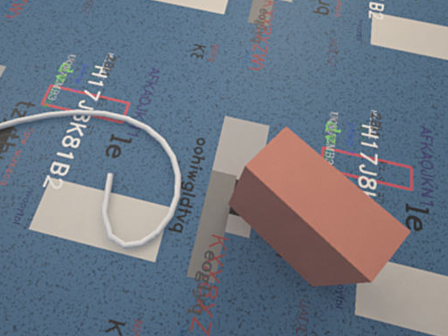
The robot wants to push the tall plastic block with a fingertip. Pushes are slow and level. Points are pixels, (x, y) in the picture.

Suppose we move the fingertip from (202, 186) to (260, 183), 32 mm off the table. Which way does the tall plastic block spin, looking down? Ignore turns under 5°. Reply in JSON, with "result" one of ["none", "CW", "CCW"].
{"result": "CW"}
